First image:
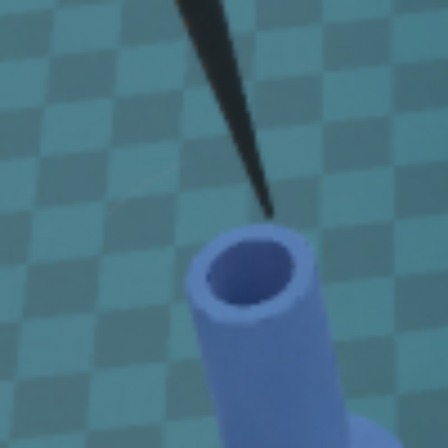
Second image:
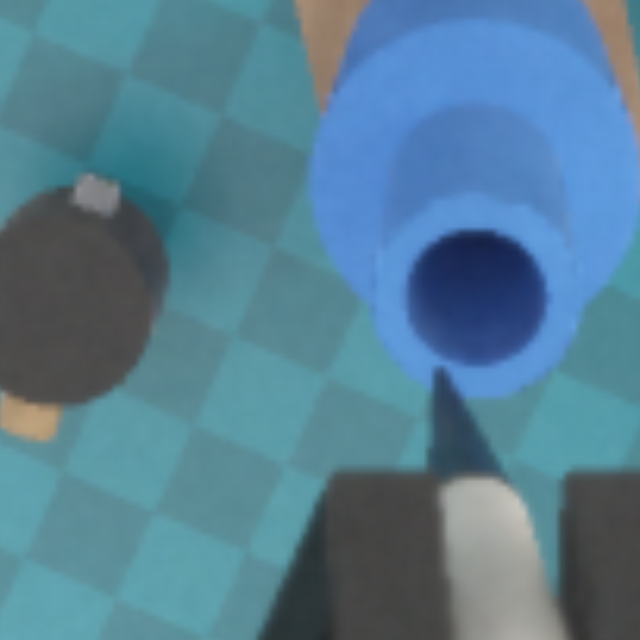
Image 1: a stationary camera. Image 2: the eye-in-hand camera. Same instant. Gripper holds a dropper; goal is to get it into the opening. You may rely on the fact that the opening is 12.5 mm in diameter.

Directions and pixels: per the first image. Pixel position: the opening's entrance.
[250, 272]

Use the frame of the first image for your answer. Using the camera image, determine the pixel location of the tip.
[269, 215]

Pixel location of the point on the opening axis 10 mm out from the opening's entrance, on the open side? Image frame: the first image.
[240, 222]

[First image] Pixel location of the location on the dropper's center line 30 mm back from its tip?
[217, 58]

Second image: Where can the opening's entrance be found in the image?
[476, 297]

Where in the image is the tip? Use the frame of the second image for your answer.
[440, 374]

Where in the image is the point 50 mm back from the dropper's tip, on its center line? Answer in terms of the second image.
[479, 539]

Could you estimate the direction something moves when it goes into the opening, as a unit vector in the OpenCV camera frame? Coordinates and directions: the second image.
[0.06, -0.14, 0.99]

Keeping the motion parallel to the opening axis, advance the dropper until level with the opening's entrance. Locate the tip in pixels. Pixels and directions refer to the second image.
[441, 337]

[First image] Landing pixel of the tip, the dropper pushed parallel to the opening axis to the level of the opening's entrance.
[282, 274]

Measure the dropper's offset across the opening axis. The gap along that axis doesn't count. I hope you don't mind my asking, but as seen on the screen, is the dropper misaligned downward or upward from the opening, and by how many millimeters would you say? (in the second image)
Downward, 3.6 mm

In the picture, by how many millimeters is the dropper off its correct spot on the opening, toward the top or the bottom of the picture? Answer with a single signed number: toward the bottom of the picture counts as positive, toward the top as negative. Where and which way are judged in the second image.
+3.6 mm

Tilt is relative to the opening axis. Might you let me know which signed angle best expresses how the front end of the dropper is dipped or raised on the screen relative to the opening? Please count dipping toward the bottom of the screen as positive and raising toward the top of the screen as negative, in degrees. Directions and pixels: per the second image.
+4.0°

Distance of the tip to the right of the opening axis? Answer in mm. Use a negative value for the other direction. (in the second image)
-3.0

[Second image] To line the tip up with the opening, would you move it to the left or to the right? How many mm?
Right, 3.0 mm

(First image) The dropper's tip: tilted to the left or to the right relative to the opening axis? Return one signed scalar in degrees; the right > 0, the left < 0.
4.7

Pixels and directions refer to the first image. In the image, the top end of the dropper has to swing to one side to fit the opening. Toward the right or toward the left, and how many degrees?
Toward the right, 4.7°

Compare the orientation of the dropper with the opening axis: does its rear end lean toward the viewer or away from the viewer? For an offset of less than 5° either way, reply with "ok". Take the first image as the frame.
ok

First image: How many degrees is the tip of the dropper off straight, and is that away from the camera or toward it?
2.6°, toward the camera
